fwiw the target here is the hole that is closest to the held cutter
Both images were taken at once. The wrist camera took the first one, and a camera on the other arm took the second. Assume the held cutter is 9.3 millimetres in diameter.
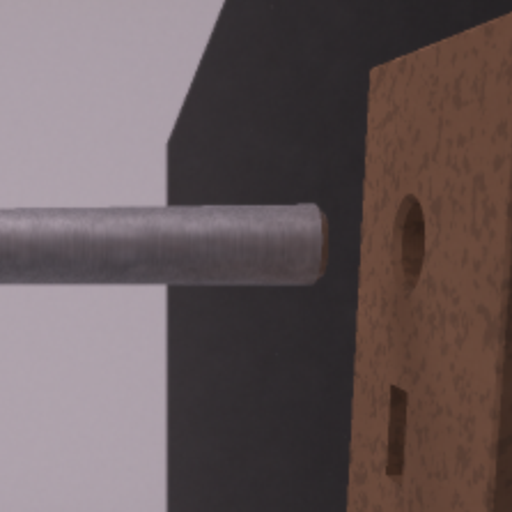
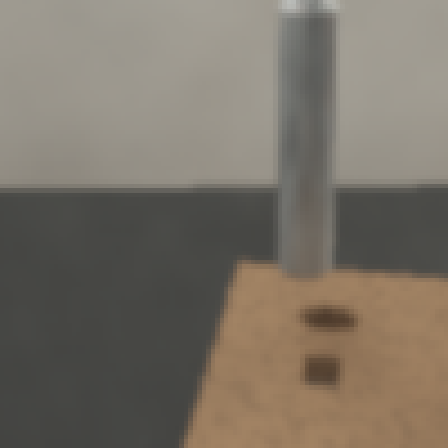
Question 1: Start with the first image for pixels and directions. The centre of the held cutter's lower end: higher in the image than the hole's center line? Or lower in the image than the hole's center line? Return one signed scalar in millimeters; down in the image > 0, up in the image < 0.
0.0

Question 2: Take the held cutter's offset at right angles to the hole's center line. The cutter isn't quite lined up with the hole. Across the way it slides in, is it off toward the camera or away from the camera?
away

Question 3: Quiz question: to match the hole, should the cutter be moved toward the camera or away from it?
Toward it

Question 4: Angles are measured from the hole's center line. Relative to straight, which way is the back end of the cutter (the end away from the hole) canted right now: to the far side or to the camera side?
Far side

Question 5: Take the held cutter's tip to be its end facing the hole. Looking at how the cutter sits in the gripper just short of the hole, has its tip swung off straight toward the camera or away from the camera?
Its tip has swung 3° toward the camera.

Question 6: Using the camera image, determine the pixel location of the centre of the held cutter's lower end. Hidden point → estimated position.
(321,244)

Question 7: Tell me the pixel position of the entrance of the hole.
(407,244)

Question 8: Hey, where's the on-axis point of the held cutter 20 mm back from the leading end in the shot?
(147,245)

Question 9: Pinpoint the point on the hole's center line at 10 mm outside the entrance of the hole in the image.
(315,244)

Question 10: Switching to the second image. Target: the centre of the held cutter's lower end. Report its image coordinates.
(304,271)

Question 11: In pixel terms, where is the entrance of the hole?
(330,316)

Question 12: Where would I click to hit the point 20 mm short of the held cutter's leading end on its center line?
(306,159)

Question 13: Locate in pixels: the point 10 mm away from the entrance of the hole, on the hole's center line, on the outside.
(334,262)

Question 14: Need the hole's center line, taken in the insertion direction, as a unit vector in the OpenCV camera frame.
[-0.01, 0.91, 0.41]

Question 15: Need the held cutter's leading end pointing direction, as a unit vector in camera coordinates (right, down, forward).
[0.03, 0.91, 0.41]

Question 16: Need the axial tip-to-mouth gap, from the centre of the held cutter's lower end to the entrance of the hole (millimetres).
8.0

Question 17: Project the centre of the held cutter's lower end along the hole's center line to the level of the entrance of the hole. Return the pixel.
(301,314)

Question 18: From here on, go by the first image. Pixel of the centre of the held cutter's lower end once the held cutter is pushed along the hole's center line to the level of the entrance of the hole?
(393,244)

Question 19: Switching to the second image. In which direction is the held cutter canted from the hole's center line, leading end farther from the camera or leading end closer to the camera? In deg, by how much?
1° farther

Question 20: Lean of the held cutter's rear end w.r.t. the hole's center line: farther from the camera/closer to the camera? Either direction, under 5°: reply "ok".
ok
